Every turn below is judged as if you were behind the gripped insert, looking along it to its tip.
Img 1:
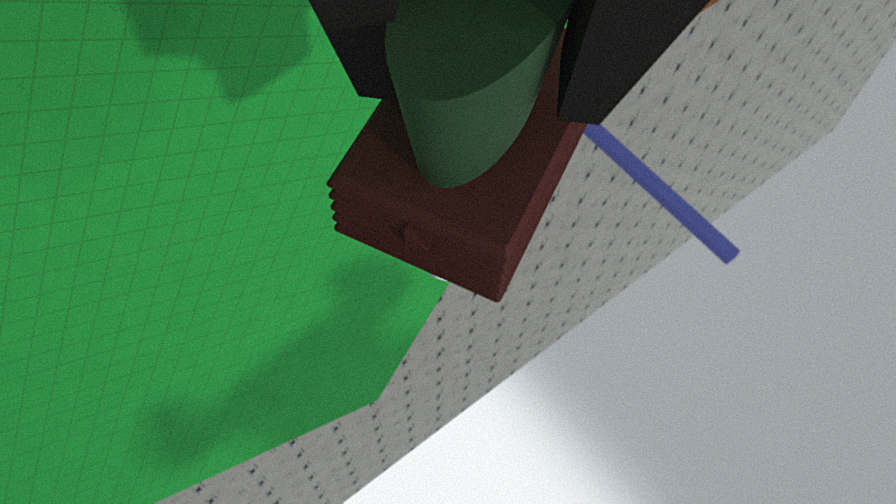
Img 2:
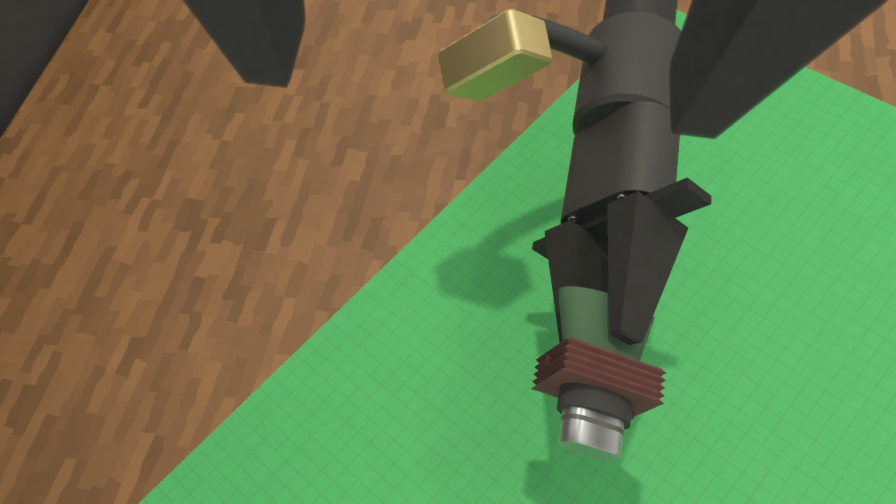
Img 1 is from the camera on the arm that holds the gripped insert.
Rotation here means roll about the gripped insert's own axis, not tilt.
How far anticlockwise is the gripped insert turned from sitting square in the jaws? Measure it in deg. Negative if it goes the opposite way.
-18.8
